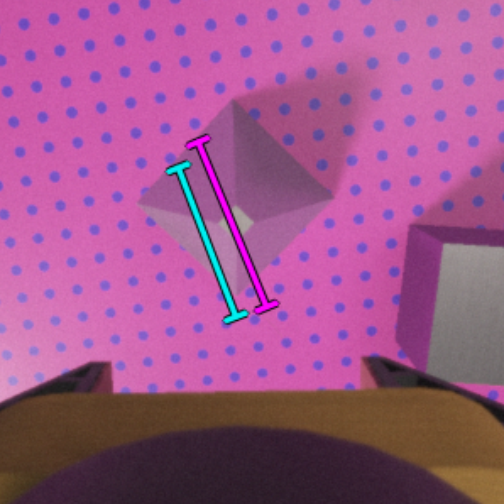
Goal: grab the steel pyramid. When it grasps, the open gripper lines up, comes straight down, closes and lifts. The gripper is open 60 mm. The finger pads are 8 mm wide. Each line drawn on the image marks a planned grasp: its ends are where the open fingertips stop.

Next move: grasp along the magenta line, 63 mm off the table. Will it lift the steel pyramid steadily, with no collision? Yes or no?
No
